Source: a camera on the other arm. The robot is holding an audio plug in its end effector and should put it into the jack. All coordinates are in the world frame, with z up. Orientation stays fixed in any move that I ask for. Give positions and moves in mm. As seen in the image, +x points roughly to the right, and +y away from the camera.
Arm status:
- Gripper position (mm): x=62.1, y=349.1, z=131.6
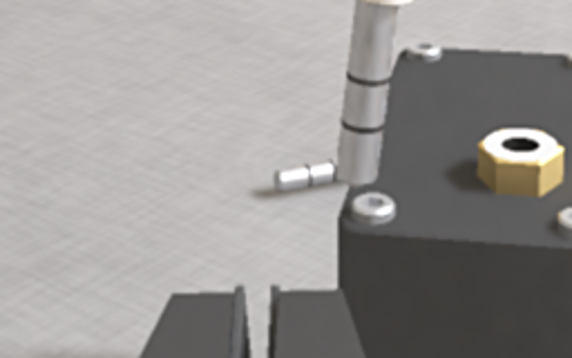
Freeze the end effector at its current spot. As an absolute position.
x=62.1, y=349.1, z=131.6
